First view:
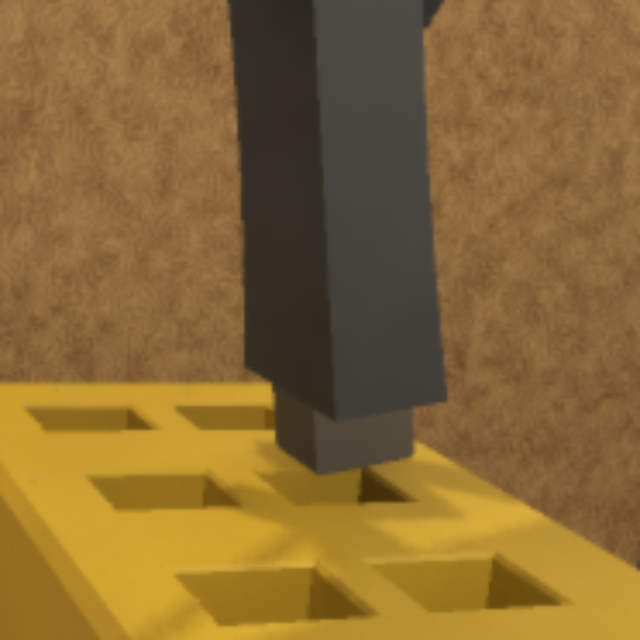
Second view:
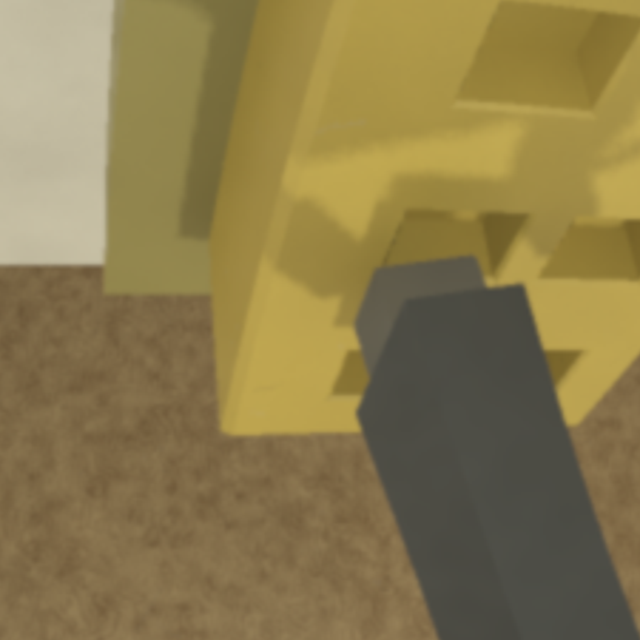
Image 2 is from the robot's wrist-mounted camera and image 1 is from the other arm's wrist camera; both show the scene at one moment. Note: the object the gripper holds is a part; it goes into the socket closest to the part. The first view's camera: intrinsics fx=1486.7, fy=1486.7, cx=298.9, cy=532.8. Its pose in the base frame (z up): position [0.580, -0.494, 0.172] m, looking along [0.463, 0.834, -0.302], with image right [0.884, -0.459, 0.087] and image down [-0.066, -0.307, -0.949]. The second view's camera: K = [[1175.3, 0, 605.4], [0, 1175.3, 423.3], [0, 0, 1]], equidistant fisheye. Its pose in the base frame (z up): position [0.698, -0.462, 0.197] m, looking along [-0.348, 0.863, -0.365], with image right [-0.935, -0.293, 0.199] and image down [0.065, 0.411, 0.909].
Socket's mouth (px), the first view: (331, 483)
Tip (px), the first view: (344, 453)
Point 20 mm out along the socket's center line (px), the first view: (347, 318)
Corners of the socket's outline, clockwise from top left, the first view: (252, 468), (361, 466), (413, 500), (297, 503)
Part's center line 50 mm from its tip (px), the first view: (322, 27)
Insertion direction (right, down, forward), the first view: [-0.09, 0.95, 0.30]
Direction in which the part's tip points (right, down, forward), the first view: [0.06, 0.93, 0.36]
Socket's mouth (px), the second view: (453, 248)
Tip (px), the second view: (412, 287)
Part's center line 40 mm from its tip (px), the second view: (517, 597)
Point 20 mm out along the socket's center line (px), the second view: (479, 399)
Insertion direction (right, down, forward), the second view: [-0.20, -0.91, 0.37]
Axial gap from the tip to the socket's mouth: 2.2 mm
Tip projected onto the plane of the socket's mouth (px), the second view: (410, 272)
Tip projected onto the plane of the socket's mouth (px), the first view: (342, 470)

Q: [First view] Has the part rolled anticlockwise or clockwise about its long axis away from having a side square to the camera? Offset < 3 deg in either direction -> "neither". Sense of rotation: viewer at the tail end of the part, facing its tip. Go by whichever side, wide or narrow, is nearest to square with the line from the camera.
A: Anticlockwise

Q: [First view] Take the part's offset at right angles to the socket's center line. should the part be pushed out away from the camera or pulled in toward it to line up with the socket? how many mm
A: pulled in toward the camera, 6.9 mm

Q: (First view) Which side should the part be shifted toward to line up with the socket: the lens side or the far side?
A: the lens side

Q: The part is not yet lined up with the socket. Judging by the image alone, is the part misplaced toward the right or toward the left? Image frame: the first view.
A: Toward the right

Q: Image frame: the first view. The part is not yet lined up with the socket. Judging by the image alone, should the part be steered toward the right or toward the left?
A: Toward the left

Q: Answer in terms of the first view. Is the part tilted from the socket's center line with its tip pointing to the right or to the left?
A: Right

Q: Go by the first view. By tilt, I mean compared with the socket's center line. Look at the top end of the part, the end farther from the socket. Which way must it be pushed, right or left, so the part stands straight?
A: Right

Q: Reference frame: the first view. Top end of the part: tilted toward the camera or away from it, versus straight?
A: Toward

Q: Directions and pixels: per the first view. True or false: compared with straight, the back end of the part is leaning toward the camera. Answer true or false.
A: true
